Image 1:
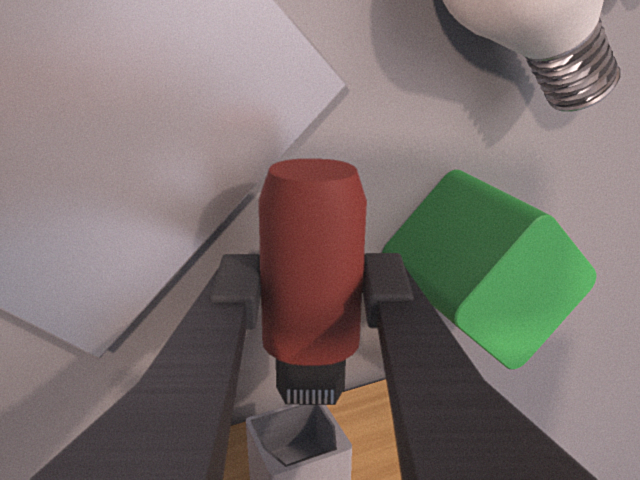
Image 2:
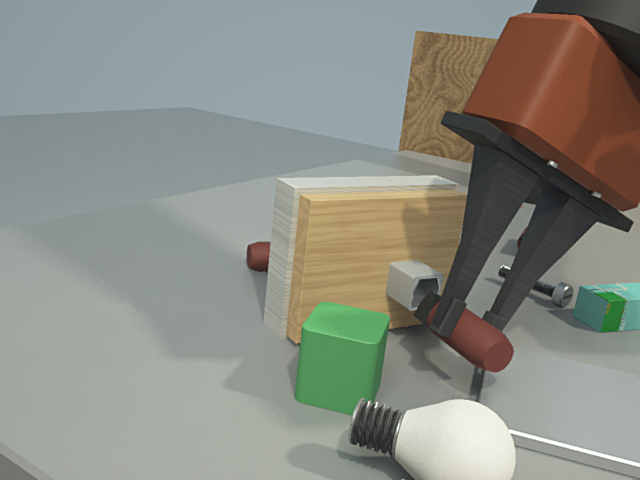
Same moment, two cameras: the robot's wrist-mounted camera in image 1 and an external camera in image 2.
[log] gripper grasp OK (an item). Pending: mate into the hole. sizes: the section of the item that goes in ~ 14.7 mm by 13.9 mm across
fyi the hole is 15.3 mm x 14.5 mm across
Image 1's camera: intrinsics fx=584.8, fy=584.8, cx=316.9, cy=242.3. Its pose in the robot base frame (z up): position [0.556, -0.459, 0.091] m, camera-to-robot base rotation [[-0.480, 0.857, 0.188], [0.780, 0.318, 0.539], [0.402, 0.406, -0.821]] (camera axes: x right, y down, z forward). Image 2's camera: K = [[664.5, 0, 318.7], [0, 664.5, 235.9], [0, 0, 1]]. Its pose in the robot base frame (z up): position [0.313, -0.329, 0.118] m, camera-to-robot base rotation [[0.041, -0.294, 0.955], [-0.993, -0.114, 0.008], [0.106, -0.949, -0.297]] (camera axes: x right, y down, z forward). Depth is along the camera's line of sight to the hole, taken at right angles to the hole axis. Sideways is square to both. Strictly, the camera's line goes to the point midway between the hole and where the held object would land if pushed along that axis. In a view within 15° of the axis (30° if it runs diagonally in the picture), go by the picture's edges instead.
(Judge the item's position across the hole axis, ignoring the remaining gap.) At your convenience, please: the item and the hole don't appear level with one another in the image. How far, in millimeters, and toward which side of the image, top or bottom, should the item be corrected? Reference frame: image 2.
Toward the top, 4.9 mm
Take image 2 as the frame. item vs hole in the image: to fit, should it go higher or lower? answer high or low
high
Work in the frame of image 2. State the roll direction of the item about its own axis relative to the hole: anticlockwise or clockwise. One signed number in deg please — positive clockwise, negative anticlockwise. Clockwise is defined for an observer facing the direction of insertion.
23
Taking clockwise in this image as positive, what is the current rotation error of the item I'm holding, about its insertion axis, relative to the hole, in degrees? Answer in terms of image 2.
+23°
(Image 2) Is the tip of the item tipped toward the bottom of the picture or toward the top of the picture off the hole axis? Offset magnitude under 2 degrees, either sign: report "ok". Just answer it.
Up
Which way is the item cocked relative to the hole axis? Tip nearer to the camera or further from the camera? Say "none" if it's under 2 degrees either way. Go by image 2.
none
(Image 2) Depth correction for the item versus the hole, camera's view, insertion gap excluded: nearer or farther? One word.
farther
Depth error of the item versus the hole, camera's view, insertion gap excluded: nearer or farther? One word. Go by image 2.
nearer
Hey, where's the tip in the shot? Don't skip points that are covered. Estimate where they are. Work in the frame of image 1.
x=310, y=384
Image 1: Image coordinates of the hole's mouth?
x=297, y=432
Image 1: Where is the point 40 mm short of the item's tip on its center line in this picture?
x=312, y=210
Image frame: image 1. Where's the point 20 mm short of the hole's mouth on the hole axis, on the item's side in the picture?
x=295, y=357
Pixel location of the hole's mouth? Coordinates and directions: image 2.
x=426, y=292
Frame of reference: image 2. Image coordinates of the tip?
x=430, y=306
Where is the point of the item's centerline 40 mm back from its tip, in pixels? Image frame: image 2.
x=486, y=347
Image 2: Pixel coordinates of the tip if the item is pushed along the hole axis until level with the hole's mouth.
x=418, y=299
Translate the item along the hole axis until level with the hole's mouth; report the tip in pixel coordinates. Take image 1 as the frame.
x=310, y=417
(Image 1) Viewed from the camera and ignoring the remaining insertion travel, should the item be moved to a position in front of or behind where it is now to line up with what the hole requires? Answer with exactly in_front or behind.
in_front
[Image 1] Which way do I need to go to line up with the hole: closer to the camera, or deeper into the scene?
Closer to the camera.
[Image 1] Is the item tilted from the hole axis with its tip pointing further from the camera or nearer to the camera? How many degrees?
Nearer, 3 degrees
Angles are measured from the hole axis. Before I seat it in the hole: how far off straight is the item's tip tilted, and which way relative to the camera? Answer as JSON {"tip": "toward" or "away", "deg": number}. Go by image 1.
{"tip": "toward", "deg": 3}
